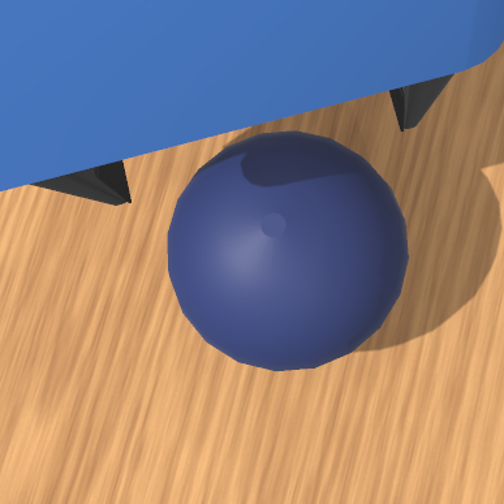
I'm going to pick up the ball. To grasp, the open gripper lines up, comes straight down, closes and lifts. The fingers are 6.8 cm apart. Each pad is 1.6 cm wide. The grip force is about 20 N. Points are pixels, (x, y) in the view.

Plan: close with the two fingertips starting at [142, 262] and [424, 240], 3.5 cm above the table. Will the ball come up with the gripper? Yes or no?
Yes
